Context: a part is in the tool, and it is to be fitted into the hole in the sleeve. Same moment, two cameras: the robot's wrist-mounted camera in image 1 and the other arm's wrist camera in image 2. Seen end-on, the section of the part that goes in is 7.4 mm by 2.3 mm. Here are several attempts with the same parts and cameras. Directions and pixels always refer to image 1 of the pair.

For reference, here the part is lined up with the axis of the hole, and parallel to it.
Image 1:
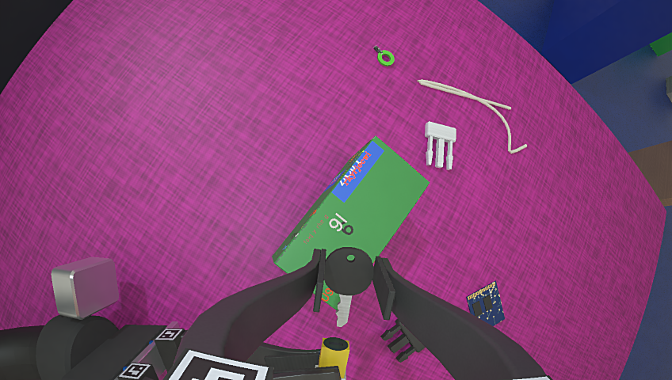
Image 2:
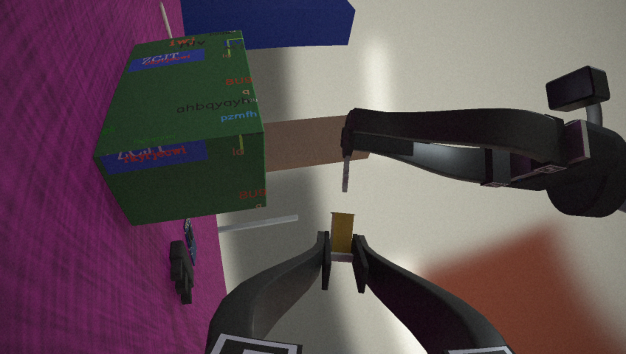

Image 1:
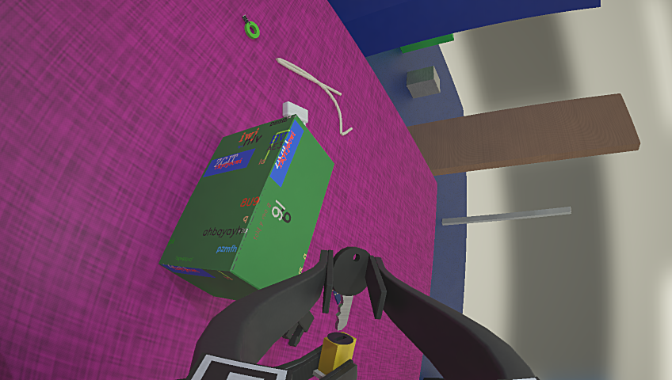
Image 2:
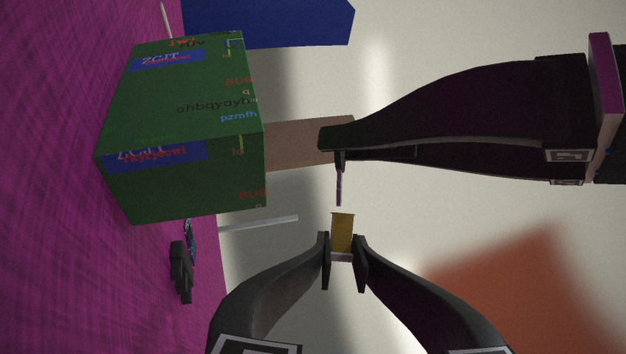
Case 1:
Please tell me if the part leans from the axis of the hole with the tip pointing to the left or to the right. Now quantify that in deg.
Left, 1.6 degrees
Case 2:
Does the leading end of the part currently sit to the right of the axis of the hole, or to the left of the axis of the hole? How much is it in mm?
Left, 2.0 mm
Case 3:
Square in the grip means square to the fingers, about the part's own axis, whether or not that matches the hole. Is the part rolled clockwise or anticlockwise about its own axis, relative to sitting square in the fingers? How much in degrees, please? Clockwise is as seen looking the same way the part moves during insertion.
Anticlockwise, 32.2 degrees
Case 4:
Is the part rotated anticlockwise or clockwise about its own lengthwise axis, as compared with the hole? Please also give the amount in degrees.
Clockwise, 15.2 degrees
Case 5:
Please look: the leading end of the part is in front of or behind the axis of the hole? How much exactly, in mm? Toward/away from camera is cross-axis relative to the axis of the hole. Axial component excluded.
Behind, 1.6 mm
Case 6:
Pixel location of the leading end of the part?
[338, 329]

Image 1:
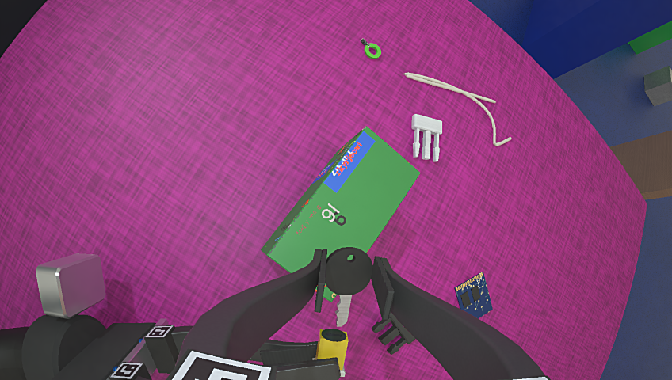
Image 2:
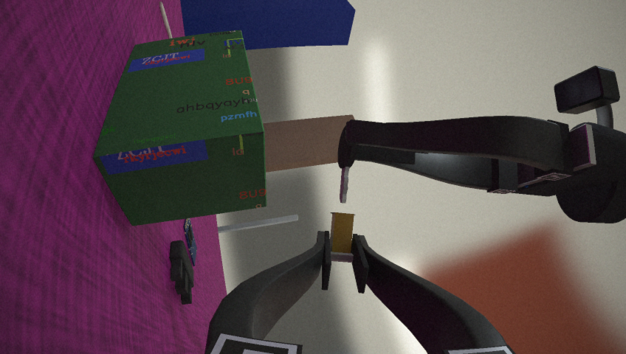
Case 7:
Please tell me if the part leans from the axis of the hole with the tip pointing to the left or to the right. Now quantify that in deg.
0.0 degrees
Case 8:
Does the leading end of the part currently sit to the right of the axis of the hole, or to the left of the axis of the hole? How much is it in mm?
Right, 1.6 mm
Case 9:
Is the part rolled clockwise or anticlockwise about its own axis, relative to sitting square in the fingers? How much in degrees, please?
Anticlockwise, 14.1 degrees
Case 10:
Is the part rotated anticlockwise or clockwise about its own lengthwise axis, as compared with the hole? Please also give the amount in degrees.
Anticlockwise, 10.2 degrees
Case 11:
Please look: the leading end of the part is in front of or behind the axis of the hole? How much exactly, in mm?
Behind, 0.3 mm
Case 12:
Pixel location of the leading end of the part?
[338, 325]

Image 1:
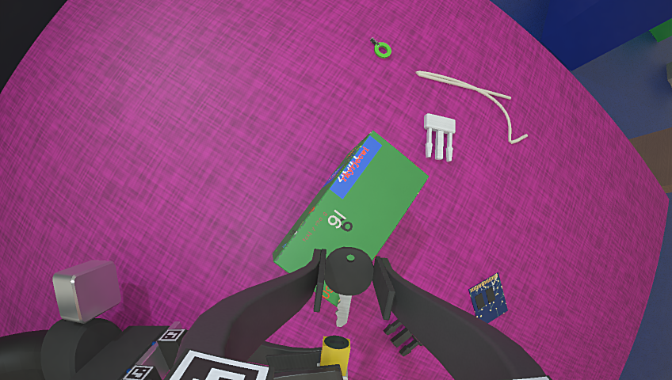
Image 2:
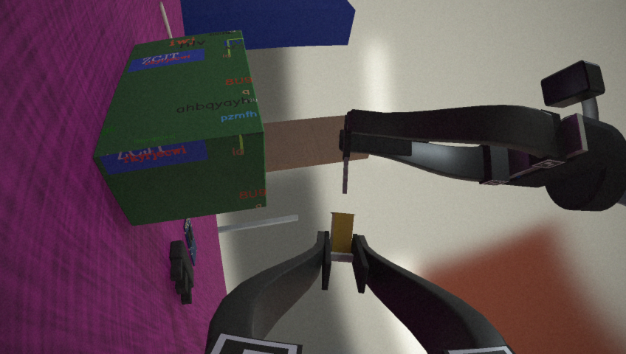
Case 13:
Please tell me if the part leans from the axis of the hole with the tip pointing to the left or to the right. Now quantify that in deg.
Left, 1.3 degrees
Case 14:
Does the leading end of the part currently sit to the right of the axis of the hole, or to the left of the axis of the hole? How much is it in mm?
Left, 0.1 mm
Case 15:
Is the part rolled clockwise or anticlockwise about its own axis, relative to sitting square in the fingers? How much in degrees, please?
Clockwise, 5.7 degrees
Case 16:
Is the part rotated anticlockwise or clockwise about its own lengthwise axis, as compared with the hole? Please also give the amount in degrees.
Clockwise, 5.7 degrees
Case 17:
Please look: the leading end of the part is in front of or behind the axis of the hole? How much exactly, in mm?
In front, 0.1 mm
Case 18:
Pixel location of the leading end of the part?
[339, 325]
